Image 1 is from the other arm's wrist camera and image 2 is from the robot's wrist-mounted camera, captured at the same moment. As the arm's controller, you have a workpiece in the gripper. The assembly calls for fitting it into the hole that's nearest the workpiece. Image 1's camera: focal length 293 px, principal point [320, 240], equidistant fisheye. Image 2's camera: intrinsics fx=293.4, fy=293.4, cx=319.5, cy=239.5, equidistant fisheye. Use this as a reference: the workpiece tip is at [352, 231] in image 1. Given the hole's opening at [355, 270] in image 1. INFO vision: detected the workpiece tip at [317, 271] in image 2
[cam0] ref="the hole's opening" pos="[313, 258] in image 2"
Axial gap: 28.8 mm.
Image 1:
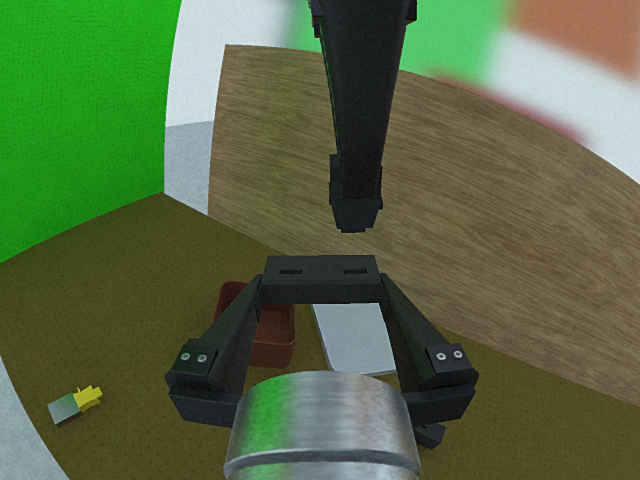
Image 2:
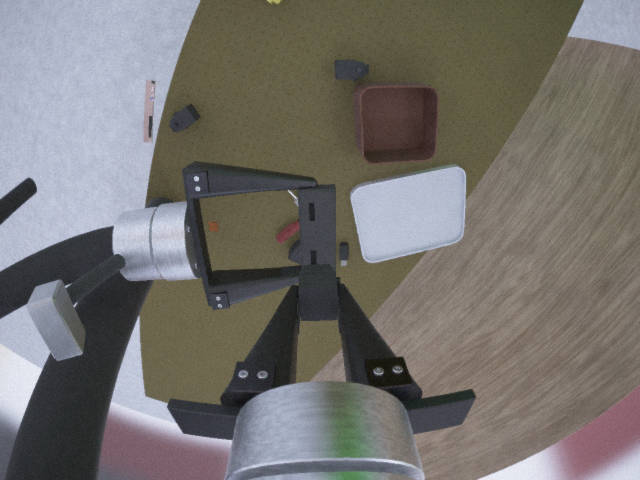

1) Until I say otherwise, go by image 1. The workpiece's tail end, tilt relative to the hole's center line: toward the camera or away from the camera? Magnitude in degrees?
0°
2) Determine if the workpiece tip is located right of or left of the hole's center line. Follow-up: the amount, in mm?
Left, 3.3 mm
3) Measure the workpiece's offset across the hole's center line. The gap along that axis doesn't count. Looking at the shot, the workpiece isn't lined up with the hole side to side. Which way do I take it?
Right
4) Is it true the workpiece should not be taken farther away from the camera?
Yes
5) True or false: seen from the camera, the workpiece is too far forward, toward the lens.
False
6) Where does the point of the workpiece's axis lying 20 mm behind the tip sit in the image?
[353, 202]
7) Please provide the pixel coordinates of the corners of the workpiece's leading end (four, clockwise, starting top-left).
[341, 230], [364, 229], [364, 232], [341, 233]
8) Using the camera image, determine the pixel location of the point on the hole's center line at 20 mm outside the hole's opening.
[357, 245]
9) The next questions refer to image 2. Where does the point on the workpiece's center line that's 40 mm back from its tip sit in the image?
[318, 299]
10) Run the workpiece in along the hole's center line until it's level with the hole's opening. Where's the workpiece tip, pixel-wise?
[317, 255]
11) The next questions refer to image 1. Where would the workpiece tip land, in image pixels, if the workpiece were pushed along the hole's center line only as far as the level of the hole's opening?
[350, 267]
